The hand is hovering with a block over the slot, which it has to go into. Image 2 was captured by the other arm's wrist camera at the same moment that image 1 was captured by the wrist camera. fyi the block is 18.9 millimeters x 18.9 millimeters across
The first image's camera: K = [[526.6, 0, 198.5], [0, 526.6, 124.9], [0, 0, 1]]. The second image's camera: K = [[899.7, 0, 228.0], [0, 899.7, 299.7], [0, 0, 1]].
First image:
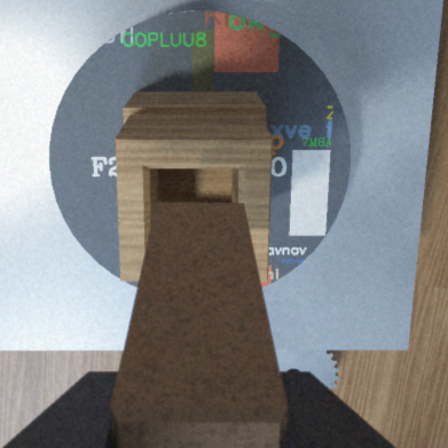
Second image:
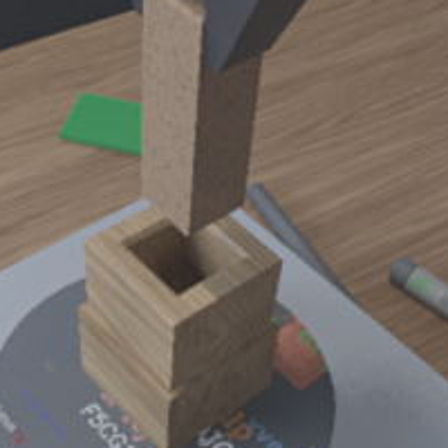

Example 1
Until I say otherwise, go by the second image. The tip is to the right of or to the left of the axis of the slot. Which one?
right

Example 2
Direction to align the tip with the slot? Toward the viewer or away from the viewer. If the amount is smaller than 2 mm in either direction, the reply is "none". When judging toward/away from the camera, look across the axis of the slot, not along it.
none

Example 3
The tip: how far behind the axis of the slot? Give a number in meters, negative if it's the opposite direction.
-0.0007

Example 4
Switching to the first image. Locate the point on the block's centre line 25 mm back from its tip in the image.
[199, 303]

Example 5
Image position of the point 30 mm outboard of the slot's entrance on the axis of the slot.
[192, 270]

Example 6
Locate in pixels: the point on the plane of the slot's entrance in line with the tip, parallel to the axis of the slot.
[199, 210]

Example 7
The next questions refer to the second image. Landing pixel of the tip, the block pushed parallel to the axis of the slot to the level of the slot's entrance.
[189, 251]

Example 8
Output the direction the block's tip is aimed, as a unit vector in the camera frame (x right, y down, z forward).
[-0.08, 0.66, 0.75]

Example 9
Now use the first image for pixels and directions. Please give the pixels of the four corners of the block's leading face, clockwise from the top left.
[161, 204], [239, 205], [237, 276], [162, 275]

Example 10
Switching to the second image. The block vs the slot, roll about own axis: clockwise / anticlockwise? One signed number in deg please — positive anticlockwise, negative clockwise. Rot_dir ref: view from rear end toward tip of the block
0

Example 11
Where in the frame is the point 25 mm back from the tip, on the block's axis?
[197, 126]

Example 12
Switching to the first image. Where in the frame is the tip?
[200, 241]

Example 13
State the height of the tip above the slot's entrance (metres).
0.0179 m

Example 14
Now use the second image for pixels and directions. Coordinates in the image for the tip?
[192, 203]

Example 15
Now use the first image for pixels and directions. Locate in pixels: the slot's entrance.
[194, 212]

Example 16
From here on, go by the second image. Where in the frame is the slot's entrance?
[184, 249]

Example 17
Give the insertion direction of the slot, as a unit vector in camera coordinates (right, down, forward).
[-0.08, 0.65, 0.75]

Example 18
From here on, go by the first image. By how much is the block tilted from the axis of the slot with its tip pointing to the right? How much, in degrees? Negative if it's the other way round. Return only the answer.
0
